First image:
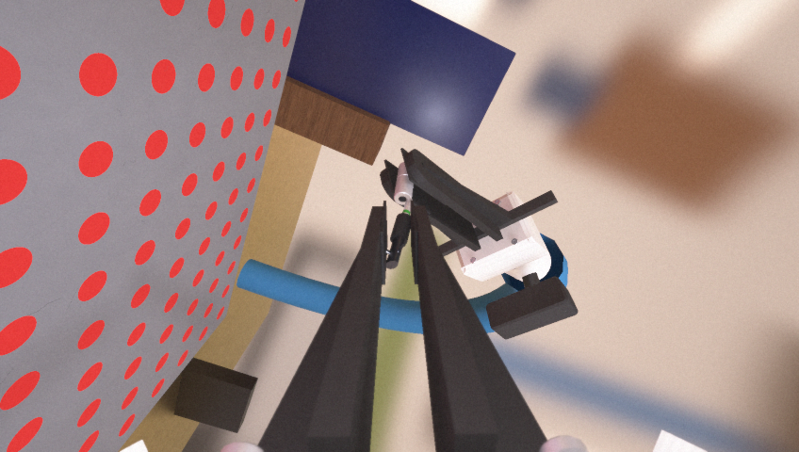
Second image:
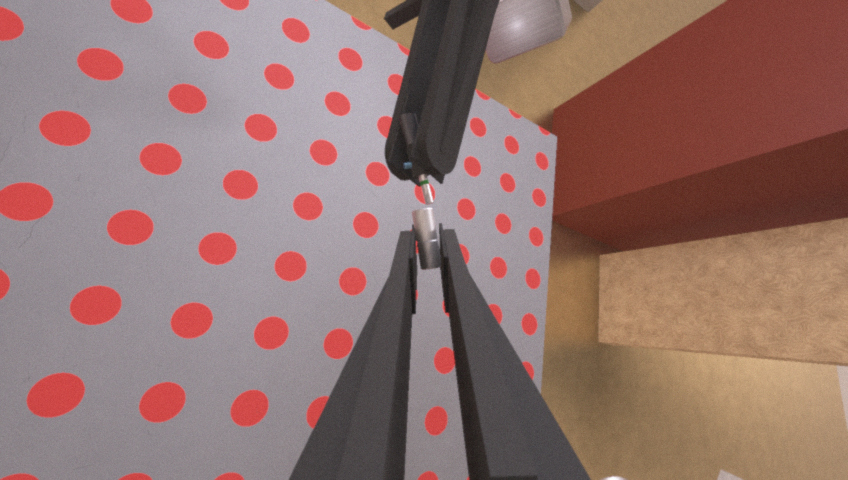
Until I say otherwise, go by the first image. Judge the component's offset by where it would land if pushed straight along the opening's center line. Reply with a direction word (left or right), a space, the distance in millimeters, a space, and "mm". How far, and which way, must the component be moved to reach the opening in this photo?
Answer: left 3 mm
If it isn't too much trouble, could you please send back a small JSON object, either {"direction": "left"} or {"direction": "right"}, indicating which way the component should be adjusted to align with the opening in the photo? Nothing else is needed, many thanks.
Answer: {"direction": "left"}
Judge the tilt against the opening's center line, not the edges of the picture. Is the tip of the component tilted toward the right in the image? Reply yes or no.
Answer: yes
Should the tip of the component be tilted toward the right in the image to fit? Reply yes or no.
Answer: no
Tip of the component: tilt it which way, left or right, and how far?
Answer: 7° to the left
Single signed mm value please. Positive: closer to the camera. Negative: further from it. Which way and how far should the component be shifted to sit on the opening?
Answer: -1
